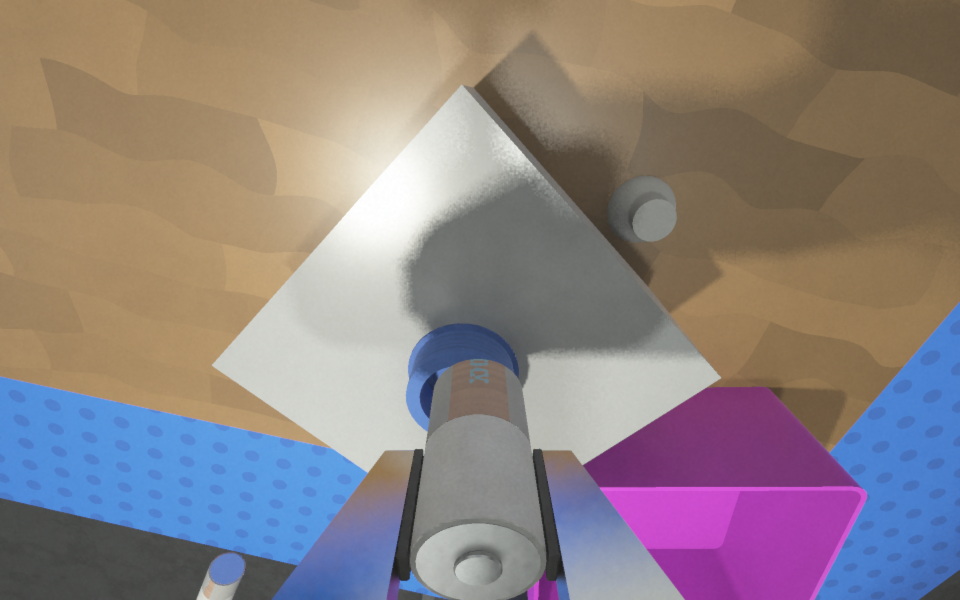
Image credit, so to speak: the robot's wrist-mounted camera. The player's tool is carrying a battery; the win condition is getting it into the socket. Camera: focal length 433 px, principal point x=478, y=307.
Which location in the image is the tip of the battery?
x=478, y=395

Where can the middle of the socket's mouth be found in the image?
x=460, y=400

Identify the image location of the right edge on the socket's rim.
x=501, y=403

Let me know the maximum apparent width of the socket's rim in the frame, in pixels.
82 px

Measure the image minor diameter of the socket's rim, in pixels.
65 px

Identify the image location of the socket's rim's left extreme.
x=419, y=397

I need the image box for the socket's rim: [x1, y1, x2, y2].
[419, 366, 501, 431]

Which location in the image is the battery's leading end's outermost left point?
x=433, y=393

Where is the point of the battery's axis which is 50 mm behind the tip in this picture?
x=478, y=564

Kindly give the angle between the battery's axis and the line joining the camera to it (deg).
38°

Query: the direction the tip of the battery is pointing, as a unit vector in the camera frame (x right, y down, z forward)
[0.00, -0.45, 0.89]

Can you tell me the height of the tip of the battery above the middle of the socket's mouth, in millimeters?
17 mm

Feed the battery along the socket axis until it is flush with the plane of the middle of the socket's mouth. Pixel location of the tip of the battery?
x=479, y=362

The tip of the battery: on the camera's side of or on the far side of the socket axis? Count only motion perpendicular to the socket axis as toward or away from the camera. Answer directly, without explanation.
camera's side

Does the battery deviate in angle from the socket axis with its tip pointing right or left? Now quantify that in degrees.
left, 2°

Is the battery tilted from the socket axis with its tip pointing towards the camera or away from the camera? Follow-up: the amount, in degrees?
0°
